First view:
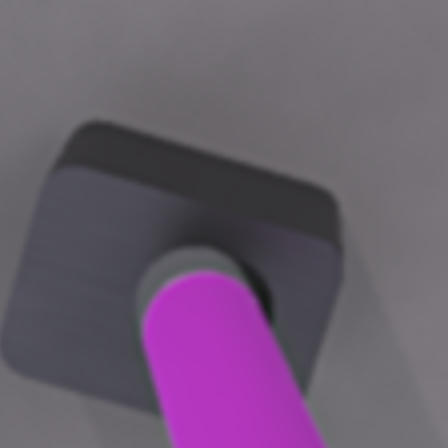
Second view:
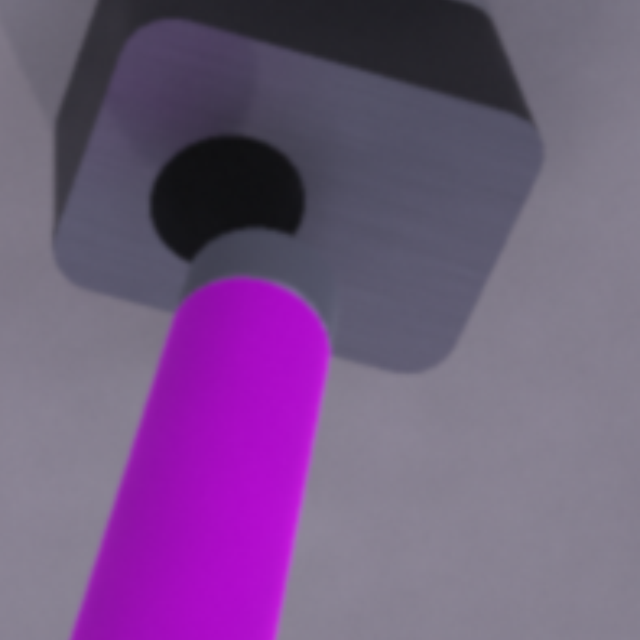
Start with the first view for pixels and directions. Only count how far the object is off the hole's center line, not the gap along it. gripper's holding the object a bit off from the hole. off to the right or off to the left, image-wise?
to the left
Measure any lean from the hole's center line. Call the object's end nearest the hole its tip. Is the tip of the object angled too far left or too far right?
Too far left
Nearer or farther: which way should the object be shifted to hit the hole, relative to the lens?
Farther
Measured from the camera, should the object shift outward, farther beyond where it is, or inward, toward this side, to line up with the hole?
Outward
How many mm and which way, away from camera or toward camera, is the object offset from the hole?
5 mm toward the camera.
